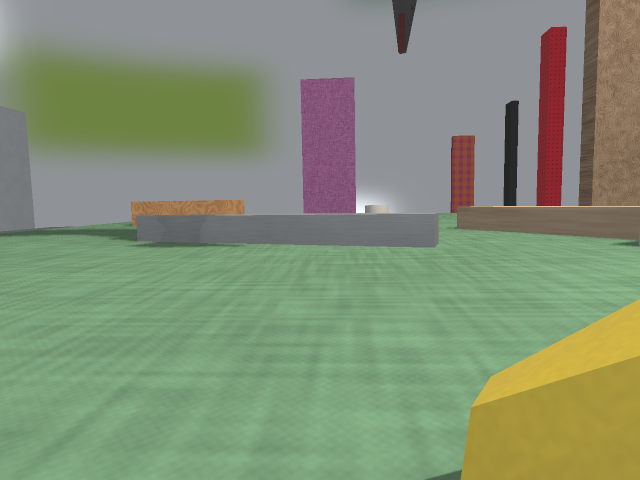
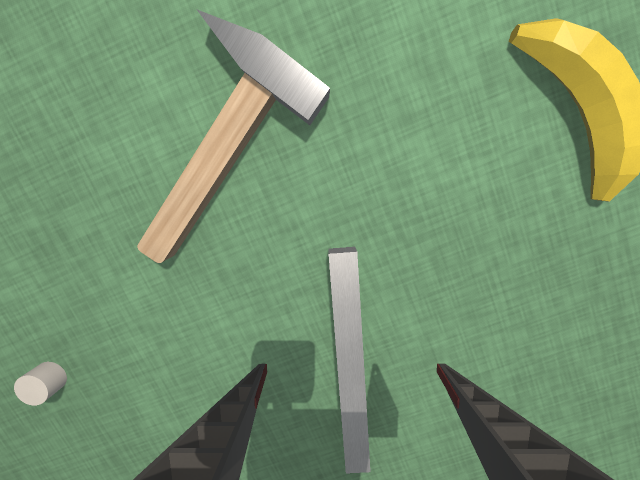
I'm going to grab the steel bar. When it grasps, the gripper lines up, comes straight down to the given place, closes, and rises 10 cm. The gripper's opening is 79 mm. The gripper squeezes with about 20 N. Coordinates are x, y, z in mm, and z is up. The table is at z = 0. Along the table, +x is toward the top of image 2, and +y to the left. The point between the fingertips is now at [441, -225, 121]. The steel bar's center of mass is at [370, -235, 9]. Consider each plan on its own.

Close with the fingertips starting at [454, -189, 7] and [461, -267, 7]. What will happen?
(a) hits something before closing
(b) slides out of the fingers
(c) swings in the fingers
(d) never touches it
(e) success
c

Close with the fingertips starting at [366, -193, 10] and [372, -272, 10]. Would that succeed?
Yes

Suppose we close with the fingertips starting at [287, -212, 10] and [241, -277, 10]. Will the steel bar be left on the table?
Yes

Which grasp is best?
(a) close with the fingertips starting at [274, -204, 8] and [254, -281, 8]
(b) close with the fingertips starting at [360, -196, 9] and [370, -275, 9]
(b)

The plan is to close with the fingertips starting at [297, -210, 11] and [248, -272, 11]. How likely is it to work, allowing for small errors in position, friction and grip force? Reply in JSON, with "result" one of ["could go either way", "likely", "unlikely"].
{"result": "unlikely"}

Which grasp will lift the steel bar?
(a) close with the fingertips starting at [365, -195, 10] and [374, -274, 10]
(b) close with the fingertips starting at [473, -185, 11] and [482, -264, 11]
(a)

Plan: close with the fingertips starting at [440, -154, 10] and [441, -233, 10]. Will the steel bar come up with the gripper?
No.

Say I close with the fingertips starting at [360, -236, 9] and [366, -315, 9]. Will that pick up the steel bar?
No.

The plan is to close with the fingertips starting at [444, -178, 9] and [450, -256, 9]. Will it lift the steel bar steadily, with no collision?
No.

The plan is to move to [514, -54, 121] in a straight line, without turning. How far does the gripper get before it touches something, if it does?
All the way

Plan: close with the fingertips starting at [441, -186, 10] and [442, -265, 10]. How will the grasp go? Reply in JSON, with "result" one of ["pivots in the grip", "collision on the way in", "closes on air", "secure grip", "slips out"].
{"result": "pivots in the grip"}
